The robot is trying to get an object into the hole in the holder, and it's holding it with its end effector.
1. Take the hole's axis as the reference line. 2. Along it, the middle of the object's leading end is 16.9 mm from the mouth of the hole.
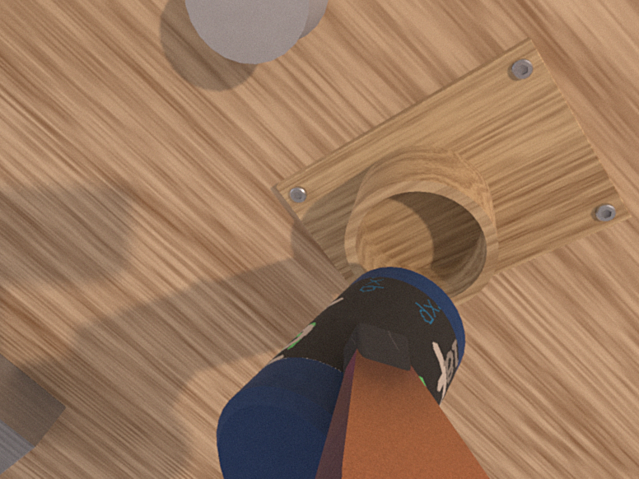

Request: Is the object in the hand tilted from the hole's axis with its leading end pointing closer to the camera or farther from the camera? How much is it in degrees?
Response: farther, 9°

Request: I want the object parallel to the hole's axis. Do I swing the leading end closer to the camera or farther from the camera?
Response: closer

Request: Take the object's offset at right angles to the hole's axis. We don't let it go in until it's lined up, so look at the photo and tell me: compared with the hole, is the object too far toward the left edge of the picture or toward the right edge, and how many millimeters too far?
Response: Toward the left edge, 2.0 mm

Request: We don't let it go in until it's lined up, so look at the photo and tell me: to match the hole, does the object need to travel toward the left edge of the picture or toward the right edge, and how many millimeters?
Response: Toward the right edge, 2.0 mm

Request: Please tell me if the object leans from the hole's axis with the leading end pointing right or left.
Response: right

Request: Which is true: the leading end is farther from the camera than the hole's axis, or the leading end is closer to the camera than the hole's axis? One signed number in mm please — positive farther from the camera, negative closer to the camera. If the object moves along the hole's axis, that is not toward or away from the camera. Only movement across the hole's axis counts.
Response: +11.4

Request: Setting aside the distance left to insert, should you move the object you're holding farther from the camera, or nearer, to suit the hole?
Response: Nearer

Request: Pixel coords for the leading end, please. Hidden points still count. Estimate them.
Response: (403, 323)

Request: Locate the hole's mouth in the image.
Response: (419, 249)

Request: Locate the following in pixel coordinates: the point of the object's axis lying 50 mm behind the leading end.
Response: (302, 461)

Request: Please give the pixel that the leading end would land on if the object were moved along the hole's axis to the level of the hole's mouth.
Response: (408, 283)
